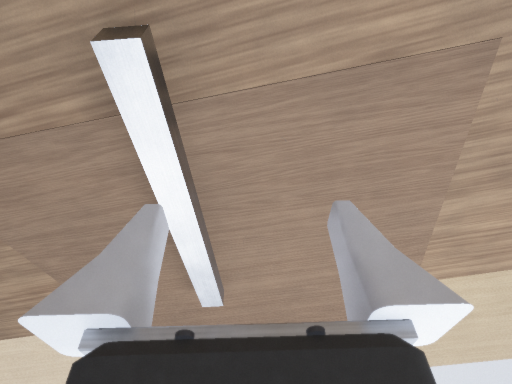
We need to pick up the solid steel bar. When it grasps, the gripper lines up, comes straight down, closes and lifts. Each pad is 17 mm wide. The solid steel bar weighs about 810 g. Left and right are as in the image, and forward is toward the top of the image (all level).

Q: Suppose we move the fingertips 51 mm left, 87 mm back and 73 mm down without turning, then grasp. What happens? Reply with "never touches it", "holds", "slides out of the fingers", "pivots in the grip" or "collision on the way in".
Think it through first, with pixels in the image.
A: Open fingertips: (139, 219) and (227, 217)
Their height above the table: 4 mm
Way in: clear.
The fingers overlap it by 14 mm from their tips.
Width at the pads: 22 mm
Once gripped, the pads press on it head-on.
Weight: about 810 g
Center of mass: (185, 219), 4 mm horizontally from the middle of where it's gripped
The pads can hold that.
Answer: holds

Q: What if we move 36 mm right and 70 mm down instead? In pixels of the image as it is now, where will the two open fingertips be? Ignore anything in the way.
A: (250, 121) and (367, 120)

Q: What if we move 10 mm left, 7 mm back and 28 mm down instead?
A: (158, 183) and (295, 181)

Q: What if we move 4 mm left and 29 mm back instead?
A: (169, 256) and (310, 252)

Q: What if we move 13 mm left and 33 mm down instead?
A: (150, 165) and (289, 163)

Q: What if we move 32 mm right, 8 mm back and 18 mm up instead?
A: (244, 264) and (416, 259)

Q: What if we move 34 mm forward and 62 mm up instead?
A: (70, 350) and (423, 338)

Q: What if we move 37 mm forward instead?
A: (141, 143) and (348, 140)

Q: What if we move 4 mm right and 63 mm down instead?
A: (192, 130) and (313, 128)
